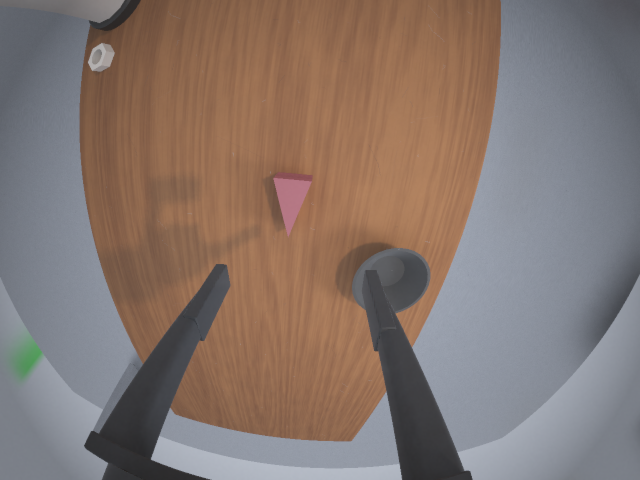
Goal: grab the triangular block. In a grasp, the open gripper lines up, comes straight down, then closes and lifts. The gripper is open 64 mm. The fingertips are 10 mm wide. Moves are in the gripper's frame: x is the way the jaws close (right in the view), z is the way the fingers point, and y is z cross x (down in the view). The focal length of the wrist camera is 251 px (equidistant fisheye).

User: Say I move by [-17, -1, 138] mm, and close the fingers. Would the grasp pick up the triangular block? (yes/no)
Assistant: yes

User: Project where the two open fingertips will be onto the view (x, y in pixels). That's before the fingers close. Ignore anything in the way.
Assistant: [258, 194] and [323, 196]

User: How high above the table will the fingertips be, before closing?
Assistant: 20 mm

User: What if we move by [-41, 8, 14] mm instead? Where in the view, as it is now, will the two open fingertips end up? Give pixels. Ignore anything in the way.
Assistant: [176, 268] and [281, 275]

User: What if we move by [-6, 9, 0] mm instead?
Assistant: [221, 289] and [348, 296]
